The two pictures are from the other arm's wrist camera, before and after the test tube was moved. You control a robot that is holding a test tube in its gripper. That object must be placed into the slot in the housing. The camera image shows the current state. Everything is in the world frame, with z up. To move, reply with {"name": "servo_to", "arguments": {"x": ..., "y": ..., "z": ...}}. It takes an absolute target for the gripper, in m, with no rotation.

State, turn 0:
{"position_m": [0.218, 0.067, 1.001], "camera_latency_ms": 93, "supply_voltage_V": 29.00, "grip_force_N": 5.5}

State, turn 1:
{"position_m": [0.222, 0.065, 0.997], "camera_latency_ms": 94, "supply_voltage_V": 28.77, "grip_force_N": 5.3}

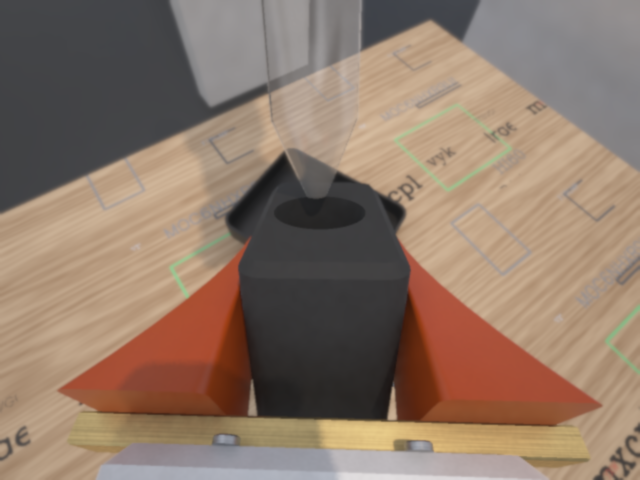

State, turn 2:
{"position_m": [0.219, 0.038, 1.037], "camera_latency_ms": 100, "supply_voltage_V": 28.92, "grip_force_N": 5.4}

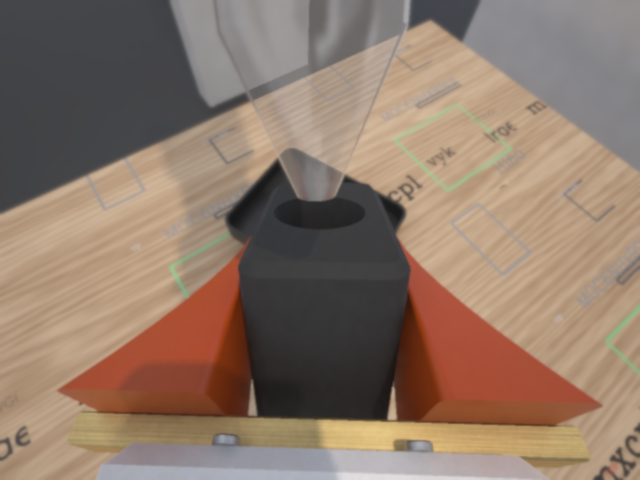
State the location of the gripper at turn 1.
[0.222, 0.065, 0.997]
